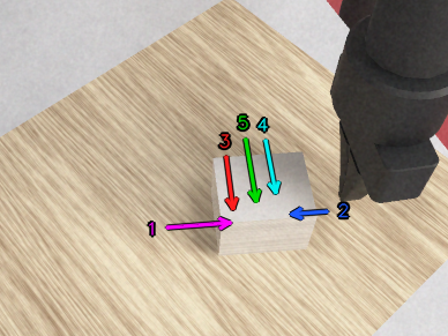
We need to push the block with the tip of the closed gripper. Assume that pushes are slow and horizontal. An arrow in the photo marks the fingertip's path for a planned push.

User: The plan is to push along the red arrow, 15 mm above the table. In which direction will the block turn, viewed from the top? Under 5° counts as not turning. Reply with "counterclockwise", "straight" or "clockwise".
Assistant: counterclockwise
